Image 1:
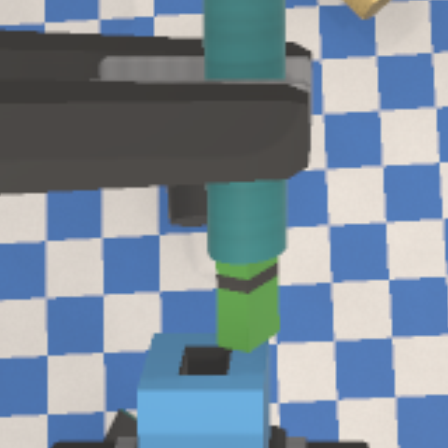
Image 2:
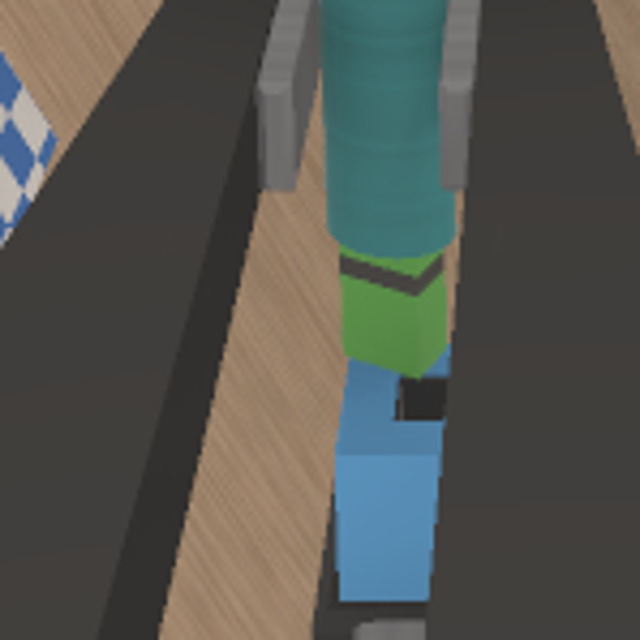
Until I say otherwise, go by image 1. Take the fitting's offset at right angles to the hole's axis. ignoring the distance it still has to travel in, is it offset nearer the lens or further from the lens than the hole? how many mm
further from the lens, 3.2 mm
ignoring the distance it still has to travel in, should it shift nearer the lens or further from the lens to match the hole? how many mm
nearer the lens, 3.2 mm
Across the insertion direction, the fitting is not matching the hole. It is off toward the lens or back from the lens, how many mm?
Back from the lens, 3.2 mm.
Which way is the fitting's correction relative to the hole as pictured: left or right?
Left
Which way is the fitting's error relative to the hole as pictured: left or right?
Right
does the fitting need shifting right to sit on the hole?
no
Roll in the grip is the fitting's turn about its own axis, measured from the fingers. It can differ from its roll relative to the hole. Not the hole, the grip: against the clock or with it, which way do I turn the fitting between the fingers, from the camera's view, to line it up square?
against
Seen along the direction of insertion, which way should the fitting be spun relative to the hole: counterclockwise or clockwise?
It should be spun counterclockwise.
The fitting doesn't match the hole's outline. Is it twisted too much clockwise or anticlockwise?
clockwise
